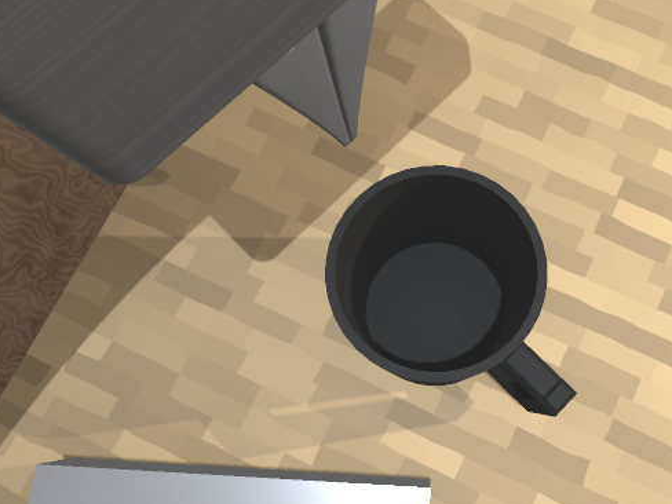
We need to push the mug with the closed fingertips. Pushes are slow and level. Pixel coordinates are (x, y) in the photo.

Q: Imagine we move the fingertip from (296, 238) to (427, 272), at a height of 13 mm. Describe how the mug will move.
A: It slides, and turns clockwise by about 20° (seen from above).
